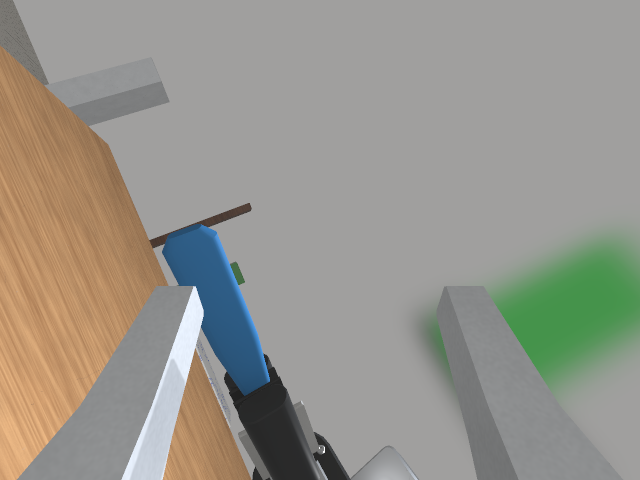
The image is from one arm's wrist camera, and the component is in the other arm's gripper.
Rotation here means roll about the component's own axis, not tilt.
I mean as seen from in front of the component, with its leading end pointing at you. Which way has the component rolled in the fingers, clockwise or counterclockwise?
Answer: Clockwise
